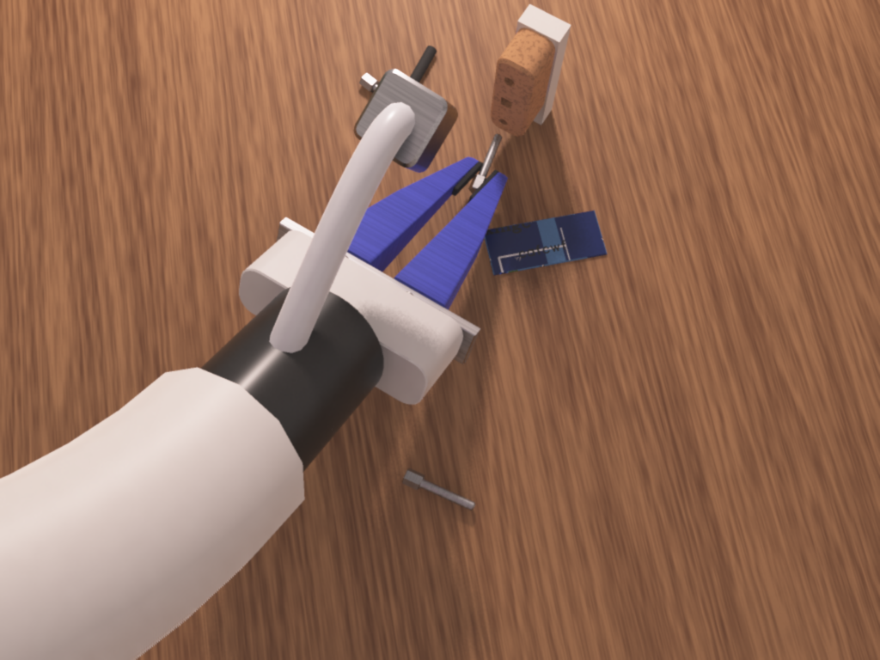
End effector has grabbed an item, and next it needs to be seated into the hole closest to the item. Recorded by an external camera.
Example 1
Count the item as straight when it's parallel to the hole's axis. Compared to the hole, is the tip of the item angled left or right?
Left.
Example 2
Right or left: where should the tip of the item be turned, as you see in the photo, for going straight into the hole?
right
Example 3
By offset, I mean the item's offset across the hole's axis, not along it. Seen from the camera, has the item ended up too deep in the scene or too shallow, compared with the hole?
Too deep
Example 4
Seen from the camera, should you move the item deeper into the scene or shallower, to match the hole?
Shallower
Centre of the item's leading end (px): [498, 135]
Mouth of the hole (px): [503, 122]
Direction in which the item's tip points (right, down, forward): [0.35, -0.87, 0.33]
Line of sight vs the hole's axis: 60.3°
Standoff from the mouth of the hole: 5 mm
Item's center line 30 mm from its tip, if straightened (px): [470, 176]
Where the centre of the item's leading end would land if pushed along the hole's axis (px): [503, 129]
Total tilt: 10.6°
